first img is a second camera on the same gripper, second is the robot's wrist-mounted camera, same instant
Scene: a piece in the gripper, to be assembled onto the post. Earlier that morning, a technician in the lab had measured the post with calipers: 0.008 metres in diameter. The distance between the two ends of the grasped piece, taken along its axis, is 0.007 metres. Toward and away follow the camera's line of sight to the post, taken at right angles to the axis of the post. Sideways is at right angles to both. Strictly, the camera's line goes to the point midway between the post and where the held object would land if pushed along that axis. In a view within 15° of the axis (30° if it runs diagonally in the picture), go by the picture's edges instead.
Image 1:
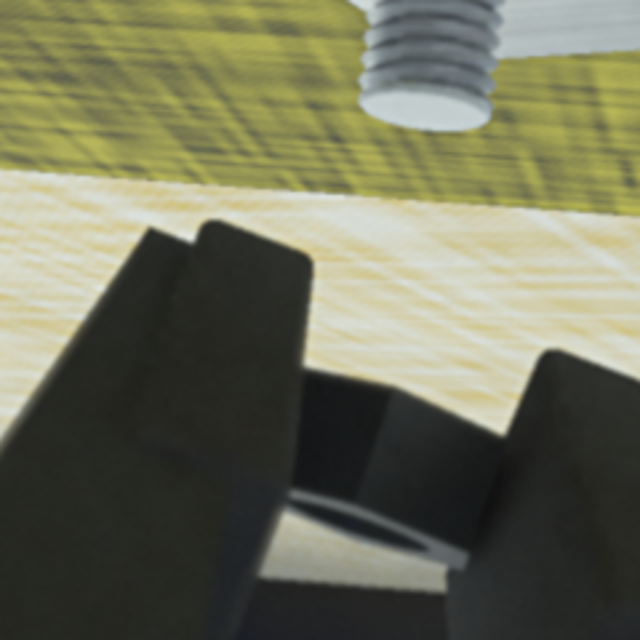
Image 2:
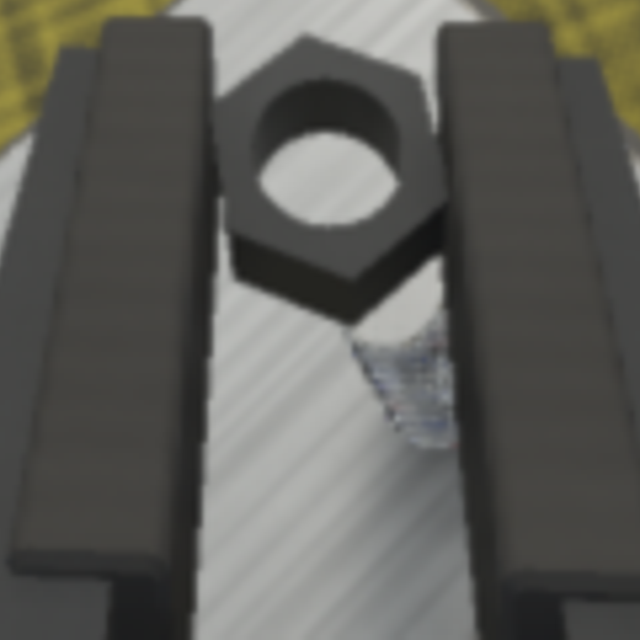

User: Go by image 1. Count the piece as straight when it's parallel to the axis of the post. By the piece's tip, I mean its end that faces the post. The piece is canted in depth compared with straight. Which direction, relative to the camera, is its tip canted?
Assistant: Away from the camera

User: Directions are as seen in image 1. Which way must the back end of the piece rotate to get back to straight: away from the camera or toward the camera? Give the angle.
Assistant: Away from the camera, 2°

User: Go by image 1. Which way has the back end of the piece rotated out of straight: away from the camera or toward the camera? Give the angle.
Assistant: Toward the camera, 2°

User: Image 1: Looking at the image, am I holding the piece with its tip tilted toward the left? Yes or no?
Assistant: No

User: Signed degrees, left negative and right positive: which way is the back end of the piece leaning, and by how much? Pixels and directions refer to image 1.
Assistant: -12°

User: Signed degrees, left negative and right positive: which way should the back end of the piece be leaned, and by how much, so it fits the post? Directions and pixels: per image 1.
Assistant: +12°

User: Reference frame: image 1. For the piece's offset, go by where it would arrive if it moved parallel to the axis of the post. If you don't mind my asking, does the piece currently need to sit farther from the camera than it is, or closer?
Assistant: farther

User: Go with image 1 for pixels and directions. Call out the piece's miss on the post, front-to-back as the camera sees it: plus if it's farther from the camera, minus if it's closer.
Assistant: -2.7 mm

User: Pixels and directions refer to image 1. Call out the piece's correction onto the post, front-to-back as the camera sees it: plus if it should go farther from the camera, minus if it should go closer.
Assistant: +2.7 mm
